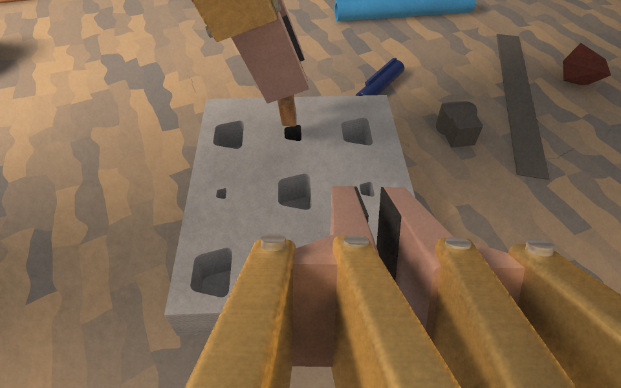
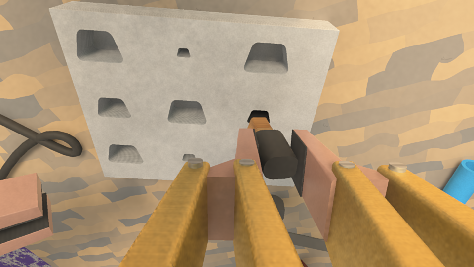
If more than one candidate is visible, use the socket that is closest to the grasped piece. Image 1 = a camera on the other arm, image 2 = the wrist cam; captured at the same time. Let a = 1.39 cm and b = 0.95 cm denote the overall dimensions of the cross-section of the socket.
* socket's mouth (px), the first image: [292, 132]
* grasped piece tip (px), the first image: [289, 121]
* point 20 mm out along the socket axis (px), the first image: [291, 103]
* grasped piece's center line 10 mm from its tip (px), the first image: [286, 104]
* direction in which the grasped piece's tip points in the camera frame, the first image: [0.11, 0.76, 0.64]
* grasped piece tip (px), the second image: [258, 123]
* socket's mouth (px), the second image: [259, 117]
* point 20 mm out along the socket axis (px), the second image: [261, 136]
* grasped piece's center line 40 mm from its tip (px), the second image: [280, 165]
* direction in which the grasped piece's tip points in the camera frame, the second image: [-0.17, -0.49, 0.85]
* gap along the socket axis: 9.6 mm
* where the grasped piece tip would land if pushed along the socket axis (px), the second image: [257, 114]
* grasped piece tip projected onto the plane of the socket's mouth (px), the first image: [289, 134]
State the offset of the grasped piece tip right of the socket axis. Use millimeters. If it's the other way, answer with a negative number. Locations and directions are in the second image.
-1.1
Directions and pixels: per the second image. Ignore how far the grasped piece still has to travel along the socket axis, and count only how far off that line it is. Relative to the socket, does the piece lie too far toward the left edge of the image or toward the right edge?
It lies too far toward the left edge.
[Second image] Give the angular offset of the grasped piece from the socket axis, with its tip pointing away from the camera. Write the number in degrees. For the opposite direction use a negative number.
4
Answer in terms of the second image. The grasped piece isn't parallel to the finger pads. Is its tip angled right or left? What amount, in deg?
left, 10°
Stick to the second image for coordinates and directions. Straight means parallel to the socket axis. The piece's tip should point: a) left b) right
b
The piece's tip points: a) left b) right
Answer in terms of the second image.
a
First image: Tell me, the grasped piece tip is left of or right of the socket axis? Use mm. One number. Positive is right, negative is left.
-1.7
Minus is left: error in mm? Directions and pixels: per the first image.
-1.7 mm
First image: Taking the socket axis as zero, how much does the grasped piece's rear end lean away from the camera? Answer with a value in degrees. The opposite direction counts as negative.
10
